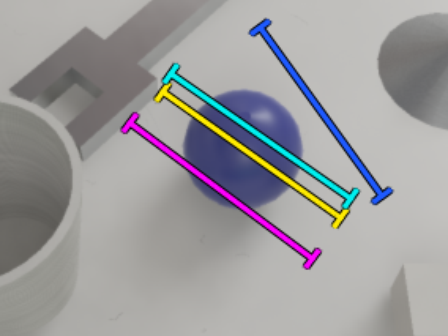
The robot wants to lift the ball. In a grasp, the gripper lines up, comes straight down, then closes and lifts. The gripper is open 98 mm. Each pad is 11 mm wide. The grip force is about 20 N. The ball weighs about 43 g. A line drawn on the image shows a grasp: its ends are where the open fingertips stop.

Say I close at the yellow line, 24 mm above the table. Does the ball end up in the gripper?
Yes.
